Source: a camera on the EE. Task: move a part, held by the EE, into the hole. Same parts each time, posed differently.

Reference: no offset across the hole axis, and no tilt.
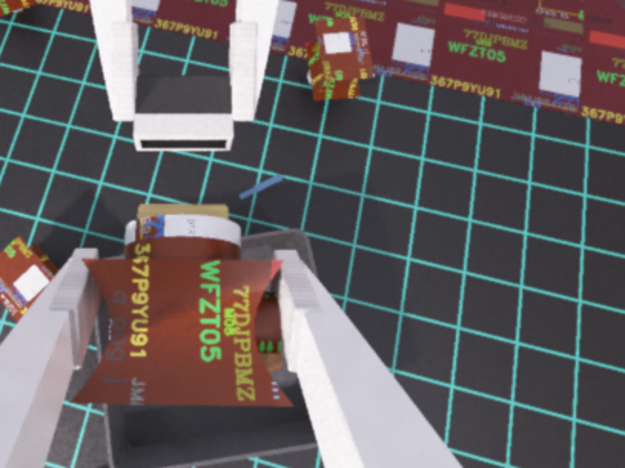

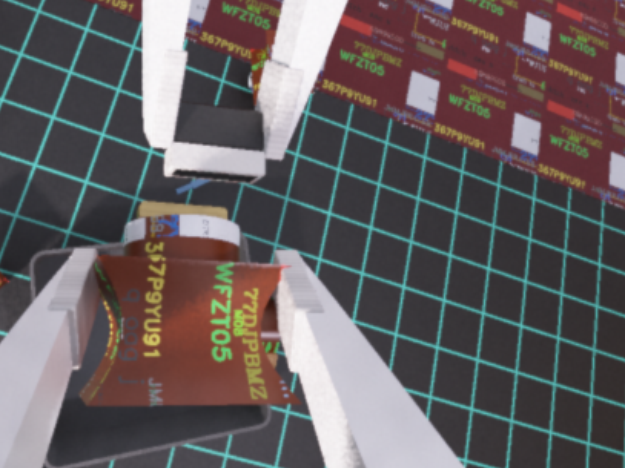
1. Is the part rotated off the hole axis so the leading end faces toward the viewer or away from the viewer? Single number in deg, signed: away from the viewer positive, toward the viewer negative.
4
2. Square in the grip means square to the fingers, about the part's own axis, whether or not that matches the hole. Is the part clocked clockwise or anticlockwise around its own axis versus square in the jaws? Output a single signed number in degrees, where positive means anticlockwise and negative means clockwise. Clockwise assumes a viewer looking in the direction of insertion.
-15
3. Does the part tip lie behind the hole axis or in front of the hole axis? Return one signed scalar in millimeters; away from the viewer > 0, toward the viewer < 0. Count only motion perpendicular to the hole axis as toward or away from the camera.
-6.8
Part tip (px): [182, 207]
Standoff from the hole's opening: 12.5 mm

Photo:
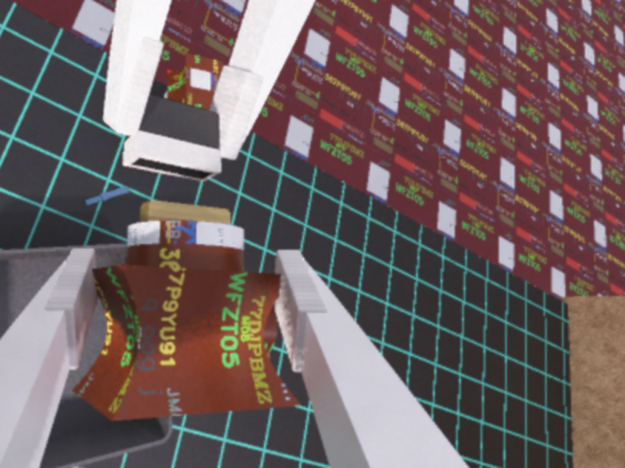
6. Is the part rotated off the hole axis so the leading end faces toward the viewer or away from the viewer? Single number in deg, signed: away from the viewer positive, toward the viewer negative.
-6
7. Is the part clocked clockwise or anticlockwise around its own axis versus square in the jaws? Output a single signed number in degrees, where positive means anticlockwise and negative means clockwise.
-26
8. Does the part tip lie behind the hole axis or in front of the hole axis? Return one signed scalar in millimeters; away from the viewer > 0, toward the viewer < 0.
-9.5
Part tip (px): [186, 206]
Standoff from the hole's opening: 16.2 mm

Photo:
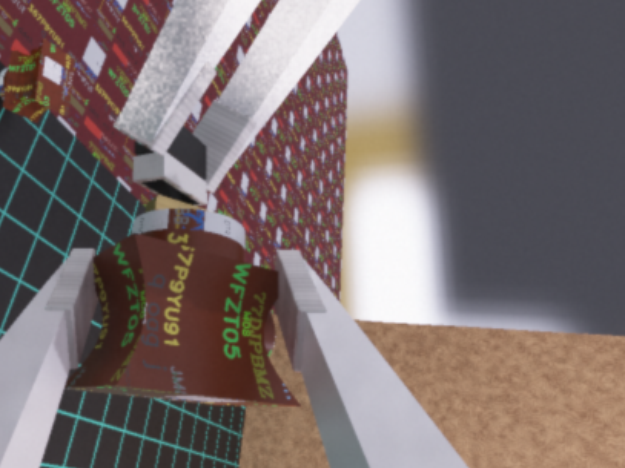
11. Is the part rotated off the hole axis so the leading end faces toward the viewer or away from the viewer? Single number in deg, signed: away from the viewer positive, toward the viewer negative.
7
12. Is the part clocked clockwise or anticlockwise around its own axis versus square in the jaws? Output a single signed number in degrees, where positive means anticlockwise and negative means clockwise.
-32
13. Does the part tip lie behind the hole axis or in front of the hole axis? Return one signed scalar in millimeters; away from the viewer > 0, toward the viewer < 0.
-3.2
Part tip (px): [189, 209]
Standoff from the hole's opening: 6.1 mm

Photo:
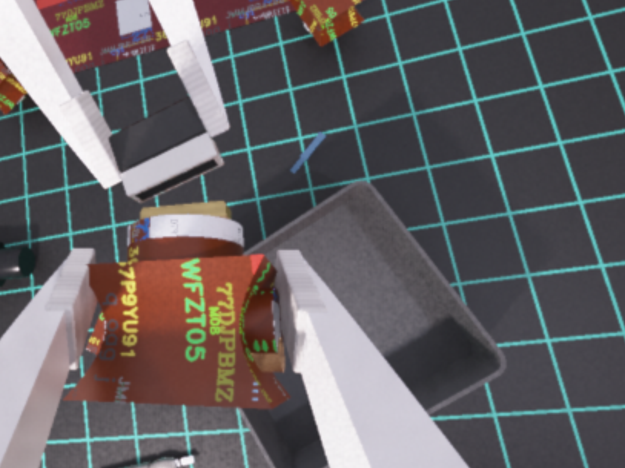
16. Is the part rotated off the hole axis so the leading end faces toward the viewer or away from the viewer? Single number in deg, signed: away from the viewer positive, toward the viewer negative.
0
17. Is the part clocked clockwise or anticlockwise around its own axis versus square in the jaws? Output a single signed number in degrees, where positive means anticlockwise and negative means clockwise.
18
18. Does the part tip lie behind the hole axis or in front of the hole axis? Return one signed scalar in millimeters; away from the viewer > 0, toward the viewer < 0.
-2.3
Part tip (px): [185, 207]
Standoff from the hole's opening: 10.5 mm

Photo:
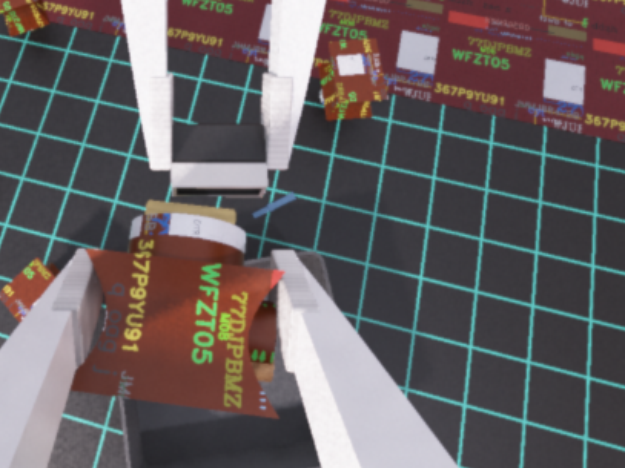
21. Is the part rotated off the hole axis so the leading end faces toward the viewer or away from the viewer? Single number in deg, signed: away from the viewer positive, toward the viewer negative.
0
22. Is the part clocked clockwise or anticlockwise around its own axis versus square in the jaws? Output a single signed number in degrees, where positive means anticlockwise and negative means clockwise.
0
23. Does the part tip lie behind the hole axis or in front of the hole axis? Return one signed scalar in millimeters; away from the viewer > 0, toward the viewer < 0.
-10.2
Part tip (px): [191, 207]
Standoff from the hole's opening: 8.6 mm

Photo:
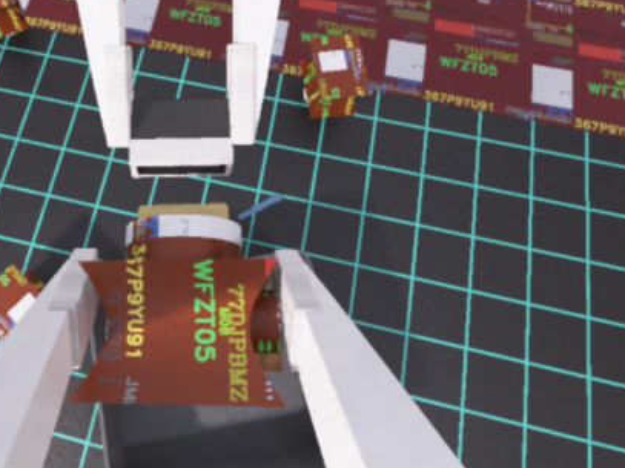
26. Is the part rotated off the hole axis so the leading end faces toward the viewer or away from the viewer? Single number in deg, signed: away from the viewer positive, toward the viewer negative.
-2
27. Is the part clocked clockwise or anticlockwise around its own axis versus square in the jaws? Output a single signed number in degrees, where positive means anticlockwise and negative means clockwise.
7
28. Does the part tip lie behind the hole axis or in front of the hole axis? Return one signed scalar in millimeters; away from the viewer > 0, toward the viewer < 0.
3.4
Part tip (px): [183, 207]
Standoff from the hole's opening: 11.4 mm

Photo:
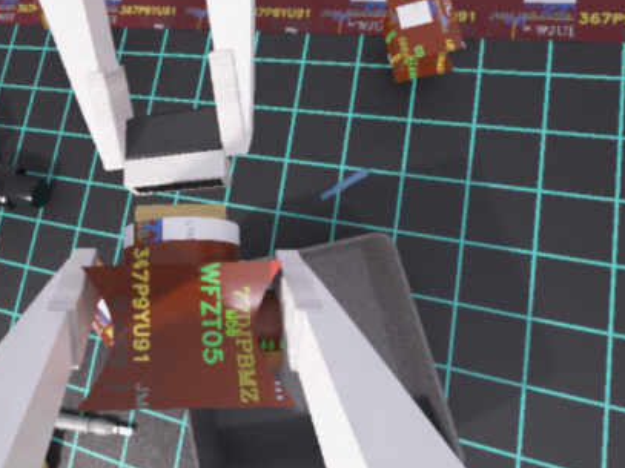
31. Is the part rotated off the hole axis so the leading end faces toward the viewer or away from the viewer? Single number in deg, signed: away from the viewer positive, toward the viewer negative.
-1
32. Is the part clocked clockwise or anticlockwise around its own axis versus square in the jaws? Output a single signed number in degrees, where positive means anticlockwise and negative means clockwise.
0
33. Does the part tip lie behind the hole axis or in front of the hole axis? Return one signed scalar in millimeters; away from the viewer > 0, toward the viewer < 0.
2.2
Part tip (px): [180, 206]
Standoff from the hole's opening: 6.1 mm
